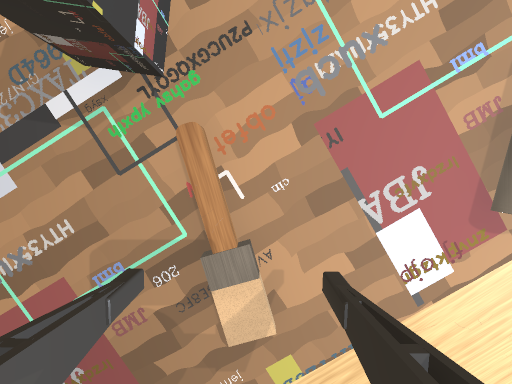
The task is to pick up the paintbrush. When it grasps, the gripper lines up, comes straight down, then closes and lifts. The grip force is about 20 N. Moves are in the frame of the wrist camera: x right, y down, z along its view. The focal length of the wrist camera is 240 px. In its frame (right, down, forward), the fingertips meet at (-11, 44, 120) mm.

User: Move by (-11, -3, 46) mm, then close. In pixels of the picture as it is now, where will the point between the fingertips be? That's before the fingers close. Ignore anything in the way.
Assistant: (224, 251)

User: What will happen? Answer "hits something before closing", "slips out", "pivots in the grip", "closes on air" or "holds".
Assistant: closes on air
